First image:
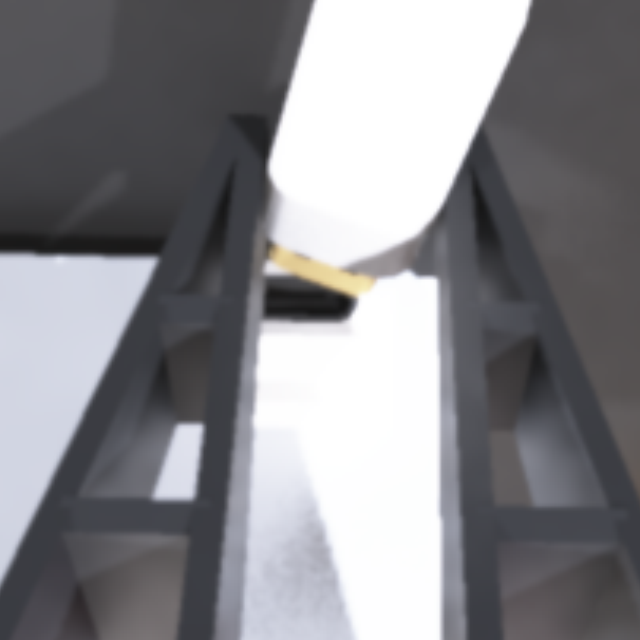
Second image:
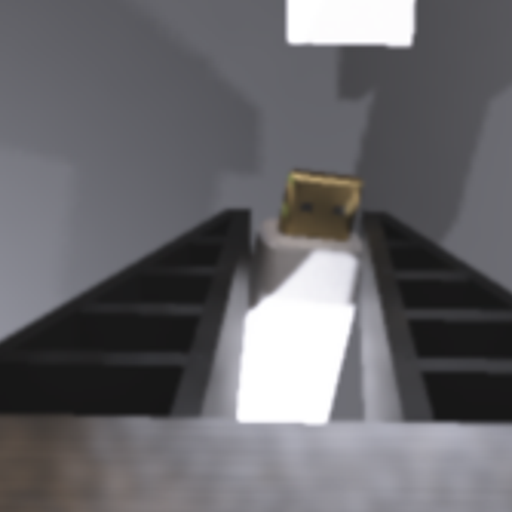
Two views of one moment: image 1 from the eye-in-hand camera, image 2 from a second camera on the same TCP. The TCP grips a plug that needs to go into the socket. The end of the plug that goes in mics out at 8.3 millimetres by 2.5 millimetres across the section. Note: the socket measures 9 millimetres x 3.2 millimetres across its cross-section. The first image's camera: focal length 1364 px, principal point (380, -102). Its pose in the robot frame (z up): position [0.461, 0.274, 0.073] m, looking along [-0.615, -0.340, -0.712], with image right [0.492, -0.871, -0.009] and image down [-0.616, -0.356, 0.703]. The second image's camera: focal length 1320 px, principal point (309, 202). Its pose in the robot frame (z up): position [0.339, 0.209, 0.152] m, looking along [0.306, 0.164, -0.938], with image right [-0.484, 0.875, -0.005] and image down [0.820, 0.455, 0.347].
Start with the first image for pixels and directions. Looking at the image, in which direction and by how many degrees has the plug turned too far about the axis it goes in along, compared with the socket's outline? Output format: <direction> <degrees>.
clockwise 14

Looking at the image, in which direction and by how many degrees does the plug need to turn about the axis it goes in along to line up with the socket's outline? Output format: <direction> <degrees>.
counterclockwise 14

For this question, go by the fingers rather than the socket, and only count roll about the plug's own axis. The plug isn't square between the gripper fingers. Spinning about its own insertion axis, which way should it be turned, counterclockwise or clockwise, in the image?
counterclockwise

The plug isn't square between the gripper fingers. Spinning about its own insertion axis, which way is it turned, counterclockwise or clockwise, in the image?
clockwise

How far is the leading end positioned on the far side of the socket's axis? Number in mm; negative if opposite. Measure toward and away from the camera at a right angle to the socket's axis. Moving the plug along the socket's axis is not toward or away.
-5.5

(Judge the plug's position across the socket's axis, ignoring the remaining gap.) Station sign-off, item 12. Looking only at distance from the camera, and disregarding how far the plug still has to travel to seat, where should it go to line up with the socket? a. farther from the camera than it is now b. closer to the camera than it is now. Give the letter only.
a

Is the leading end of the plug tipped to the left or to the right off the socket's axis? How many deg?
11 deg left

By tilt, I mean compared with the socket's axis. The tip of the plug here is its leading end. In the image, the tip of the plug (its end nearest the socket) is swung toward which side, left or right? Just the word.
left

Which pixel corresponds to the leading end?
(322, 269)

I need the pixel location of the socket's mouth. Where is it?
(300, 298)

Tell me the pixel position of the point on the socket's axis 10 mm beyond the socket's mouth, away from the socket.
(298, 235)

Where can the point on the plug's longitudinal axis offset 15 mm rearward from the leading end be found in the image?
(363, 156)

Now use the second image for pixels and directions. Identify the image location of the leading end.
(326, 175)

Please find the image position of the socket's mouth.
(349, 35)

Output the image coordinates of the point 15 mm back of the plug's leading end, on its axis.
(298, 301)

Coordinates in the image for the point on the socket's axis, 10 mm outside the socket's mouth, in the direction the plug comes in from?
(346, 125)

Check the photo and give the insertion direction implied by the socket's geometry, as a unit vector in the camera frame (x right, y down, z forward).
[0.02, -0.94, -0.35]

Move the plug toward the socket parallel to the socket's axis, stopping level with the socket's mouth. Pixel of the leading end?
(330, 46)

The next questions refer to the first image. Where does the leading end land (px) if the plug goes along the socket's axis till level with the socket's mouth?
(322, 358)

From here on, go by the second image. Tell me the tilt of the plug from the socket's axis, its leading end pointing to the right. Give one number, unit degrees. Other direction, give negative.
11

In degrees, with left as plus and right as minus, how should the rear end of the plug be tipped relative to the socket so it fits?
-11°
